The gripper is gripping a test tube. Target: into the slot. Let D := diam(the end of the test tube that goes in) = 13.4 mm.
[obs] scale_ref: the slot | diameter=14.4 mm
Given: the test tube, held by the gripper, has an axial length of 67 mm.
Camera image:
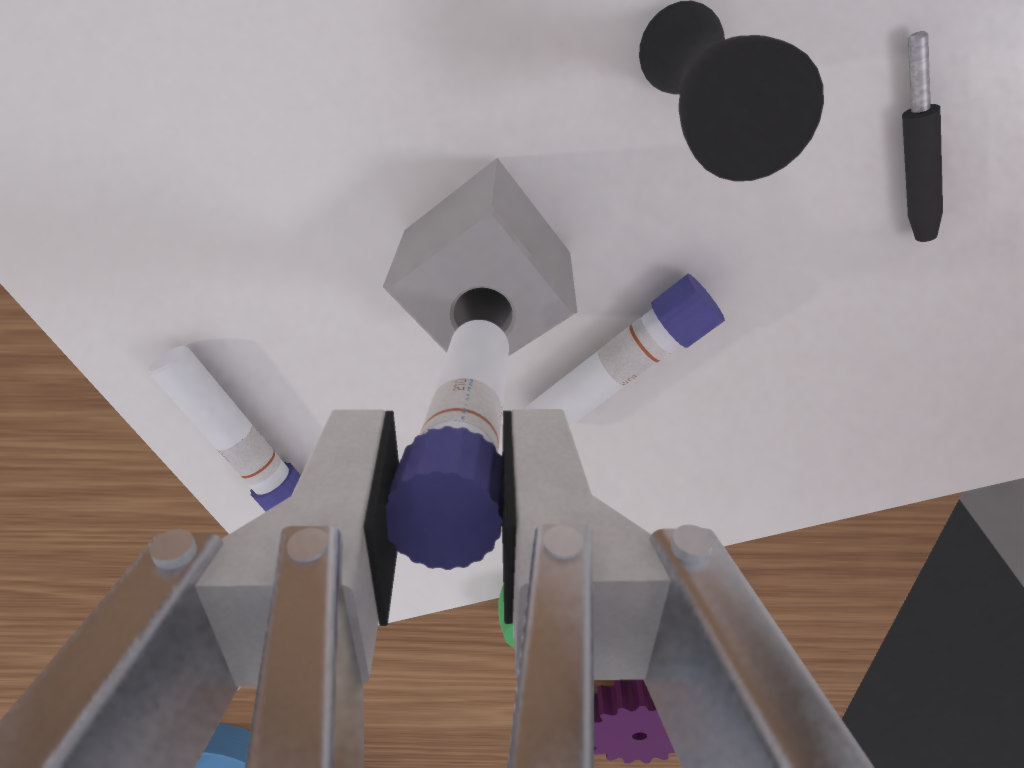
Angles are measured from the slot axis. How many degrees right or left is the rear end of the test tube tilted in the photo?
2° left.
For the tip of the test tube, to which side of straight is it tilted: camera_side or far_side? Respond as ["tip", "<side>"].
["tip", "far_side"]
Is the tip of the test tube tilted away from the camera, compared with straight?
Yes
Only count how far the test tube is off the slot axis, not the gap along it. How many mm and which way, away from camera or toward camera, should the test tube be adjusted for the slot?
2 mm toward the camera.
